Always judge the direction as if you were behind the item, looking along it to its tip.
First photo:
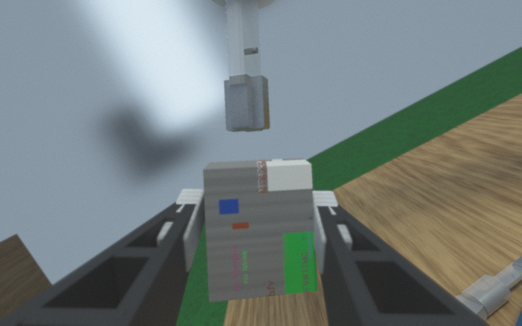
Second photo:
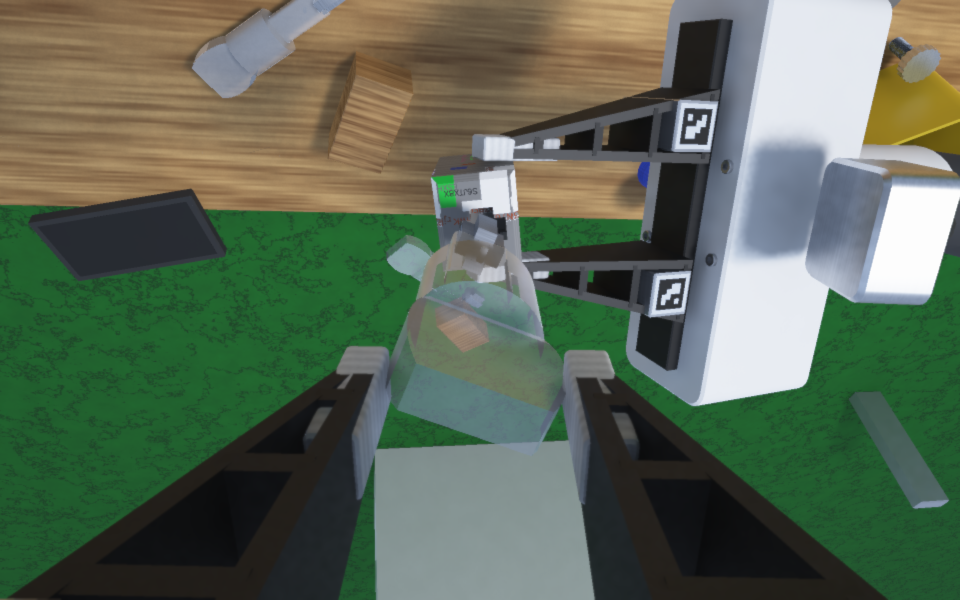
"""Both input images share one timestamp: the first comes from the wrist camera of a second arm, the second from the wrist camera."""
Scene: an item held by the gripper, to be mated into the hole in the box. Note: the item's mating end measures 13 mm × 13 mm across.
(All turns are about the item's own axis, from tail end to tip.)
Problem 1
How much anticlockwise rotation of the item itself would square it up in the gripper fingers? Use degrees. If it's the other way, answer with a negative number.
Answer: 21.6

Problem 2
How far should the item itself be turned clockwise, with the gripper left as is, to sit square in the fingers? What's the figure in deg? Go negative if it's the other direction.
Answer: -21.6

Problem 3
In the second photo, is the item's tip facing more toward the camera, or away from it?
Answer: Away
